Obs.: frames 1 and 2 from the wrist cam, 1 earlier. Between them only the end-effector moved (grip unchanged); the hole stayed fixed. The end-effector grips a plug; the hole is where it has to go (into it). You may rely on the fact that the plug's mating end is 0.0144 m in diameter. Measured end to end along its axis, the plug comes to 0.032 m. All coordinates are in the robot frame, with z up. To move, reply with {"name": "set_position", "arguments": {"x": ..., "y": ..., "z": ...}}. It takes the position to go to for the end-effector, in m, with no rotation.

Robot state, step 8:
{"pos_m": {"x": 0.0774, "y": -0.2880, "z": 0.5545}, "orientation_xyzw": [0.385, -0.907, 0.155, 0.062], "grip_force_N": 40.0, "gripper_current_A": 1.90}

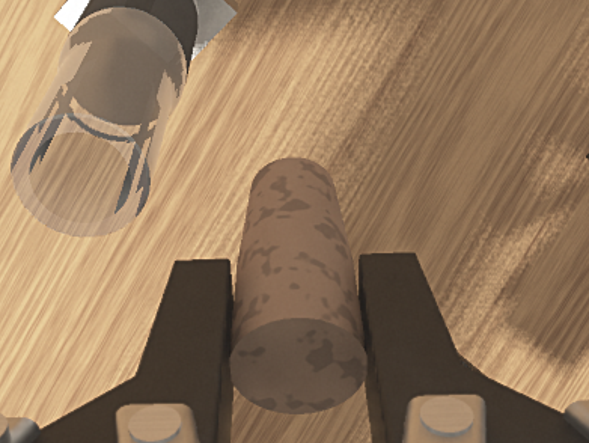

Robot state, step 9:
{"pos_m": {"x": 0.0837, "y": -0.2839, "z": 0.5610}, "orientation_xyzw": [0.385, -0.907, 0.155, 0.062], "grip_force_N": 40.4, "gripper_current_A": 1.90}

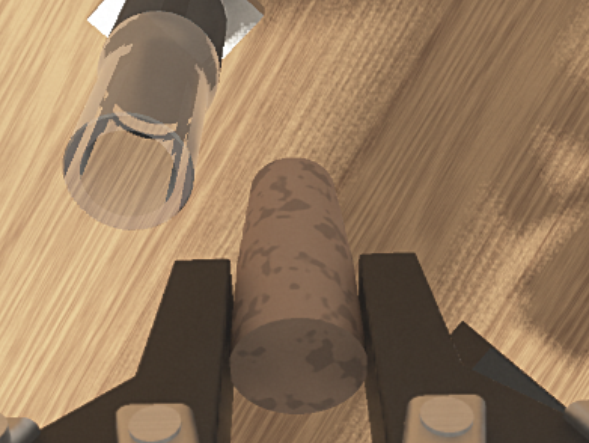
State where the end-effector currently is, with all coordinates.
{"x": 0.0837, "y": -0.2839, "z": 0.5610}

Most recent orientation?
[0.385, -0.907, 0.155, 0.062]

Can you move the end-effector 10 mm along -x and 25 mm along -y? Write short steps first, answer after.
Now at {"x": 0.0837, "y": -0.2839, "z": 0.5610}
Move by {"x": -0.0100, "y": -0.0250, "z": 0.0000}
x: 0.0837 - 0.0100 = 0.0737
y: -0.2839 - 0.0250 = -0.3089
z: 0.5610 + 0.0000 = 0.5610
So: {"name": "set_position", "arguments": {"x": 0.0737, "y": -0.3089, "z": 0.5610}}
